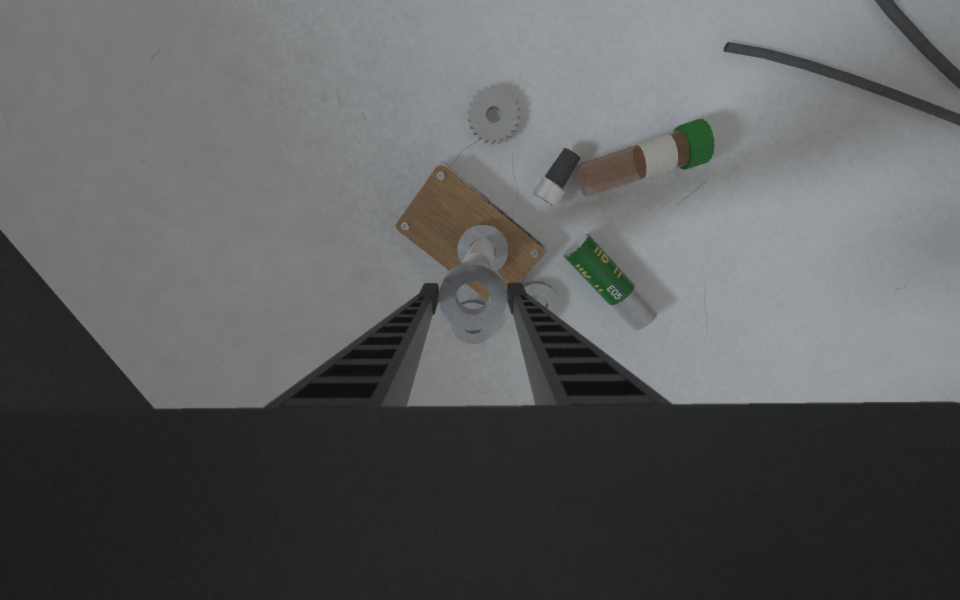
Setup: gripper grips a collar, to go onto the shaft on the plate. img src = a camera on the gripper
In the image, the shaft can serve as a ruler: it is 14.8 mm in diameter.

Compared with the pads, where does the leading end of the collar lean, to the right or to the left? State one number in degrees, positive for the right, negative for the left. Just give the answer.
0

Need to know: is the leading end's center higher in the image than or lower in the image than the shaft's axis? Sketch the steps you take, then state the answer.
Leading end at (473, 293), shaft at (476, 267)
Gap along the axis ≈ 6.3 mm
Pushed straight on, it lands at (474, 289)
Its miss has a component of 21.9 px toward the bottom of the picture
Scale that way ≈ 1.99 px/mm
Offset = 21.9 / 1.99 = 11.0 mm
Answer: Lower
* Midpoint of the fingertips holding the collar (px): (473, 291)
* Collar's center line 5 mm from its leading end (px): (473, 296)
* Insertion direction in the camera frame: [0.07, -0.29, 0.95]
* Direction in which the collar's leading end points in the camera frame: [-0.01, -0.30, 0.95]
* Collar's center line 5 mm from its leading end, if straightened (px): (472, 296)
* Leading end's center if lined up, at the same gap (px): (475, 270)
